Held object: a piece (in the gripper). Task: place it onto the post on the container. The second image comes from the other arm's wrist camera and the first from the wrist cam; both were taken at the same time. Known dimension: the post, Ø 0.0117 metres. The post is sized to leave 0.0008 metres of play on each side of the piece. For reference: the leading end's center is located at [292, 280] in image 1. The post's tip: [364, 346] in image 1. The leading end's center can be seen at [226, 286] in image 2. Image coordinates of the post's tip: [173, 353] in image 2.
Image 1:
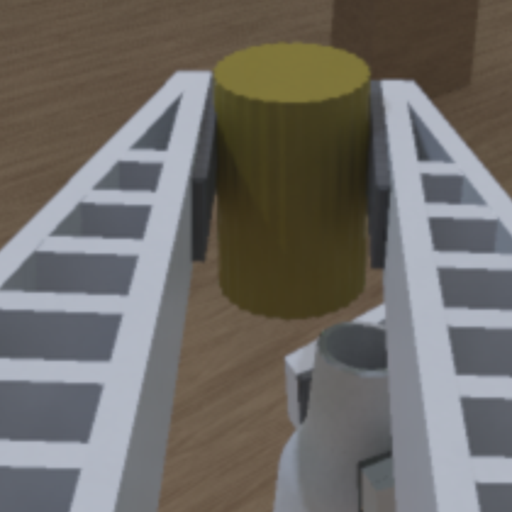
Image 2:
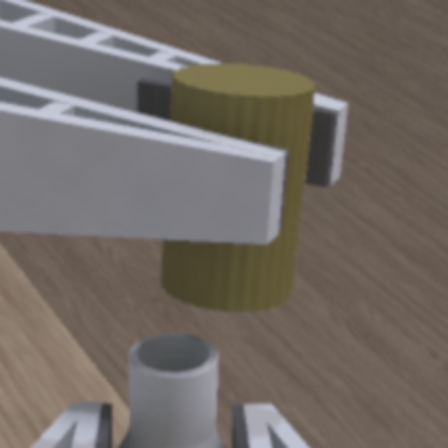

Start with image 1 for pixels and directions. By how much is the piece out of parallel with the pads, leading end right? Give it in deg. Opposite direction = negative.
2
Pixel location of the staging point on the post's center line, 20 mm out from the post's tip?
[386, 199]
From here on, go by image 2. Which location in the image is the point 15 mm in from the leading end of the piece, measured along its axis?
[235, 175]
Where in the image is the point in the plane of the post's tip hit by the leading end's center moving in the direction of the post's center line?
[225, 327]
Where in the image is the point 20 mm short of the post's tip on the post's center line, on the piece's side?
[175, 210]
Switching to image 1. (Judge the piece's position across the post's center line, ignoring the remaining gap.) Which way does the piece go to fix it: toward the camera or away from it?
Toward the camera, 2.7 mm.
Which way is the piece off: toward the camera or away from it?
Away from the camera, 2.7 mm.
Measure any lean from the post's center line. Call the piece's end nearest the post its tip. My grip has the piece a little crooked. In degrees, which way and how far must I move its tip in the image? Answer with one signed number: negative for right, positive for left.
6°
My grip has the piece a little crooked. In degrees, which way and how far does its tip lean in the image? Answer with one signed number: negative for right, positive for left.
-6°
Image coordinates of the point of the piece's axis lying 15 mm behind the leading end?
[292, 168]
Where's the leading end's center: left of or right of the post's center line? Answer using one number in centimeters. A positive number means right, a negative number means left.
-0.96
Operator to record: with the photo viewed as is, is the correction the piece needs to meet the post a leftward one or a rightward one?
Rightward
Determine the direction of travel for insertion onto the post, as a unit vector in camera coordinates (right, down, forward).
[-0.12, 0.91, 0.41]
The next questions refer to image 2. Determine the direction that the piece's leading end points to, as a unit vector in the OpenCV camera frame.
[-0.07, 0.88, 0.47]
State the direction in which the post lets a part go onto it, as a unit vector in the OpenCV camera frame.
[-0.03, 0.83, 0.55]
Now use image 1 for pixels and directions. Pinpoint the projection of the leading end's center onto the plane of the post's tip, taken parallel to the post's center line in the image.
[287, 324]
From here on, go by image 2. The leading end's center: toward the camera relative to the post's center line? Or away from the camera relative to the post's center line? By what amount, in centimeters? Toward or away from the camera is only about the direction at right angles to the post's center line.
0.74 cm away
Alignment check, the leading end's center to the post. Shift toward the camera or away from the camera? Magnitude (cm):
0.74 cm toward
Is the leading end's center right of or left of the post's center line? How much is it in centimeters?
0.67 cm right
